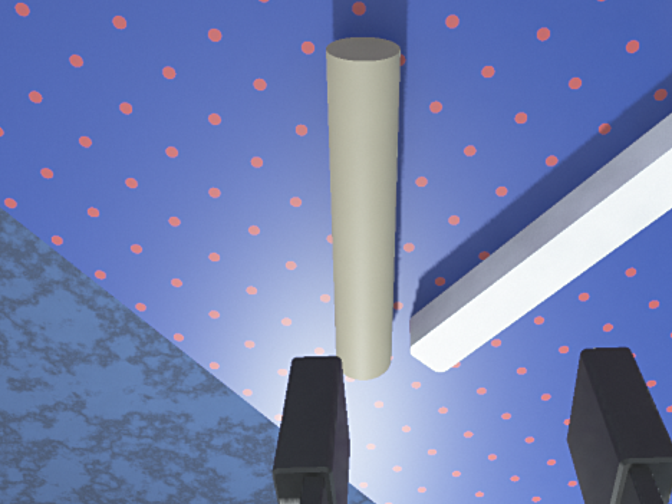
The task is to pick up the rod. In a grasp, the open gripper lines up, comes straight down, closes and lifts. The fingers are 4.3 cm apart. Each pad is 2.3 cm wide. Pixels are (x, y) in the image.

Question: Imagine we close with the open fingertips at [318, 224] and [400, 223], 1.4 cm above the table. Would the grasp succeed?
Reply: Yes.
